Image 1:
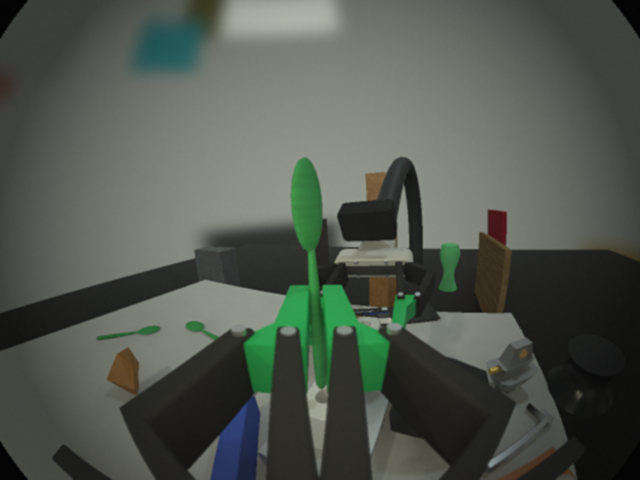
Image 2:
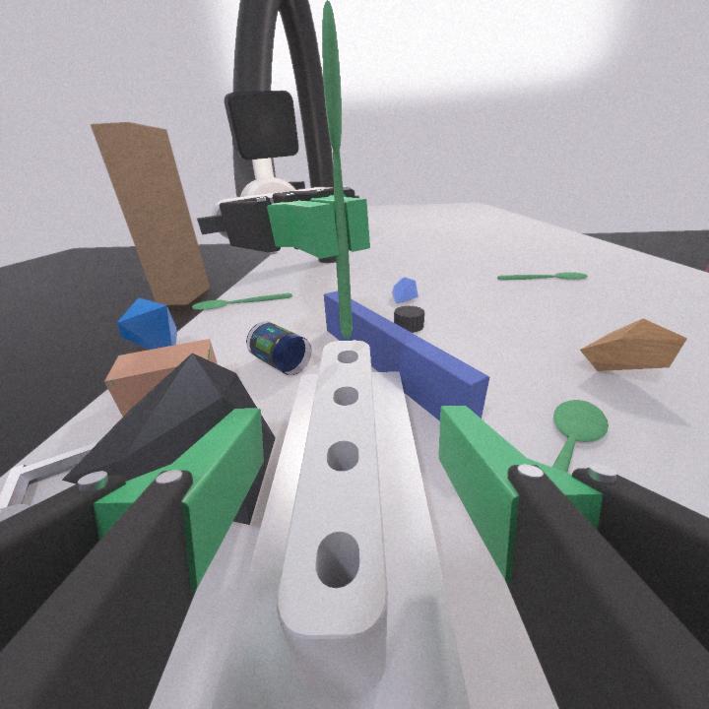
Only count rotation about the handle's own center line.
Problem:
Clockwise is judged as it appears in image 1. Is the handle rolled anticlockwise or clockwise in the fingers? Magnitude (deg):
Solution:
clockwise, 25°
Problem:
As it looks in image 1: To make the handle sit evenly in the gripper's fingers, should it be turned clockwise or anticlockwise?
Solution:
anticlockwise
